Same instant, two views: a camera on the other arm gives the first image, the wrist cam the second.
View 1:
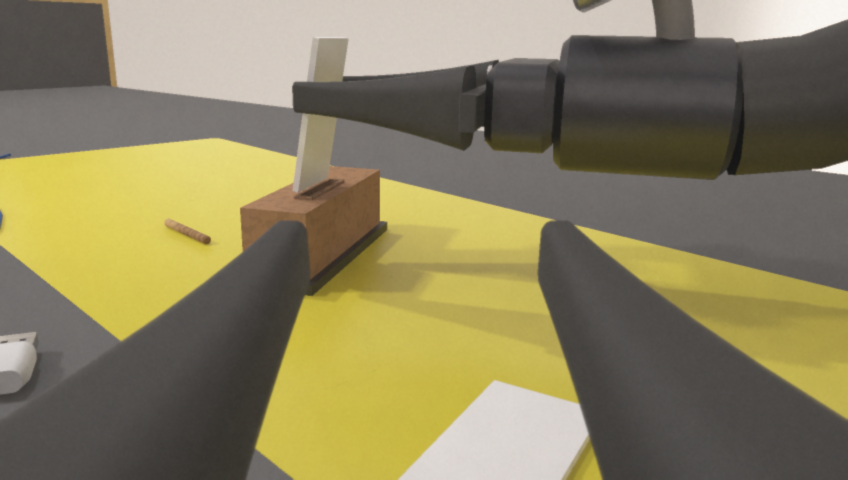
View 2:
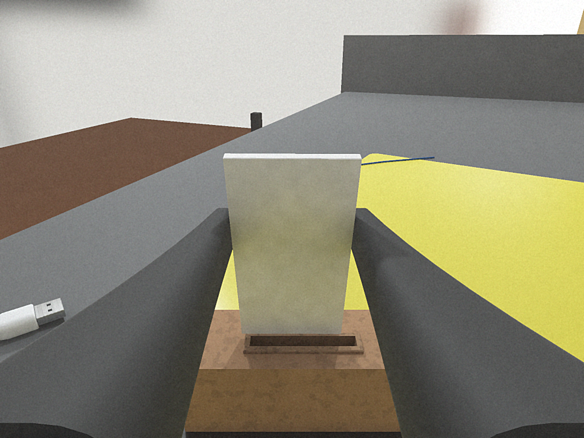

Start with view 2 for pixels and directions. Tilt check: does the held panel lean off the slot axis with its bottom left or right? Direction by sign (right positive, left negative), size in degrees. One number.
0
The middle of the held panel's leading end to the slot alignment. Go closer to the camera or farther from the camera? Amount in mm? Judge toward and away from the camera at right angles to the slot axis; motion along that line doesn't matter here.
closer, 2.9 mm
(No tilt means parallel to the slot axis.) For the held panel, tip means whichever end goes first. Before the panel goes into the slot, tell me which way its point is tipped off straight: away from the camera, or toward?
Away
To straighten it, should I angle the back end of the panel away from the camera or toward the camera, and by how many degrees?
Away from the camera, 10 degrees
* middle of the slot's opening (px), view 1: [320, 187]
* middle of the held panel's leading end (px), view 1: [310, 184]
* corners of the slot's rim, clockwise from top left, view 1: [299, 195], [330, 178], [339, 179], [309, 195]
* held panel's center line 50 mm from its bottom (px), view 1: [326, 74]
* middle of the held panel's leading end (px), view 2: [291, 330]
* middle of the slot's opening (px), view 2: [303, 340]
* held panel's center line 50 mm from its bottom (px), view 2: [292, 209]
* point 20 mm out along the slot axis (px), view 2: [303, 292]
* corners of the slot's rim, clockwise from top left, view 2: [250, 335], [355, 335], [357, 346], [249, 346]
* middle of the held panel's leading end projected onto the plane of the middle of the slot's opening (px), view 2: [291, 334]
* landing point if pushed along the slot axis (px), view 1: [311, 188]
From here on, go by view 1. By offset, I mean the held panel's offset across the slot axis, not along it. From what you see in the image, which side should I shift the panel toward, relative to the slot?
The right
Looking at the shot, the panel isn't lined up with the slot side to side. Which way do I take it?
Right
